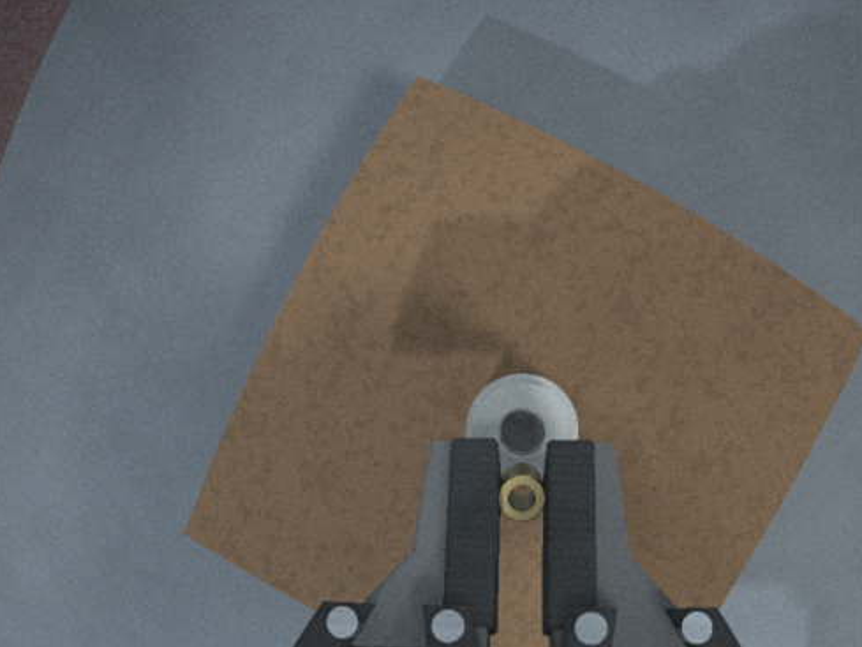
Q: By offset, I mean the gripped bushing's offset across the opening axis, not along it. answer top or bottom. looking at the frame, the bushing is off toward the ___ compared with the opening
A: bottom
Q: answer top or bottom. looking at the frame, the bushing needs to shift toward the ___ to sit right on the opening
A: top
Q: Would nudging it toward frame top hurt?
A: No
